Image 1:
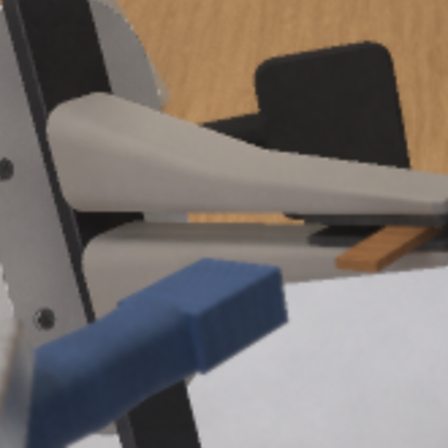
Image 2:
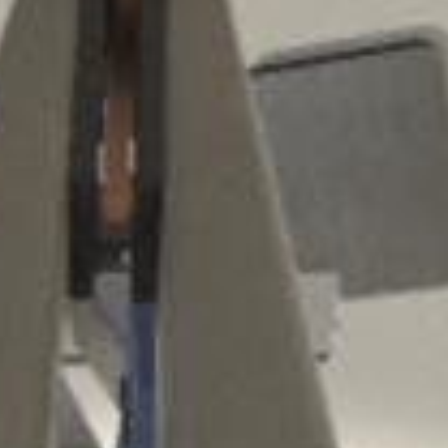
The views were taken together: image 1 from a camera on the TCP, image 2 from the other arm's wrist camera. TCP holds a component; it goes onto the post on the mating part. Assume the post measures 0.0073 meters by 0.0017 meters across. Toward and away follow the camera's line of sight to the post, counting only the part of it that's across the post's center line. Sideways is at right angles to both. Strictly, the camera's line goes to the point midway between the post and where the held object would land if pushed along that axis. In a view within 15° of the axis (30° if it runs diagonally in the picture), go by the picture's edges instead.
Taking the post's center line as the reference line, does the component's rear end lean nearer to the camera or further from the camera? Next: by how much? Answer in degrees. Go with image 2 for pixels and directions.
0 degrees
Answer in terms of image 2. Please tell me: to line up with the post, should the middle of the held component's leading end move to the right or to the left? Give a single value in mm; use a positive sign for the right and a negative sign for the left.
-6.1
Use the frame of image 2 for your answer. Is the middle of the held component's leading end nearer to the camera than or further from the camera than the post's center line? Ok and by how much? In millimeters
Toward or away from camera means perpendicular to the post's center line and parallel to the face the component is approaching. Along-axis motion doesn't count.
Further, 2.1 mm
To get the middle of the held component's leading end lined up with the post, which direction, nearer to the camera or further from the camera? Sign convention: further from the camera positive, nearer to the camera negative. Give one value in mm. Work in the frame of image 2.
-2.1
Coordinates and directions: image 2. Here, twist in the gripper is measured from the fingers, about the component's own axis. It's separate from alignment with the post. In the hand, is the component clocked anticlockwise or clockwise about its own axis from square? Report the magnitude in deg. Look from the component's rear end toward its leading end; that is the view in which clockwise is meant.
Anticlockwise, 2 degrees
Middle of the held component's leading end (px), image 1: (245, 288)
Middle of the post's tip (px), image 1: (355, 265)
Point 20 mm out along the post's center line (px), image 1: (272, 316)
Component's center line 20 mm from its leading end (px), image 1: (135, 351)
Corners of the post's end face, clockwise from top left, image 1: (334, 258), (375, 261), (377, 273), (336, 269)
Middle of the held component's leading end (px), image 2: (173, 329)
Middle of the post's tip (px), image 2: (115, 183)
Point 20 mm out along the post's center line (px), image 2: (109, 312)
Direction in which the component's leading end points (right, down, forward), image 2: [0.08, -0.61, -0.79]
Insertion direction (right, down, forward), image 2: [0.08, -0.61, -0.79]
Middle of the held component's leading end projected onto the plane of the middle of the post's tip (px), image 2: (191, 169)
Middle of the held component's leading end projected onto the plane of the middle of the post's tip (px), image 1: (357, 225)
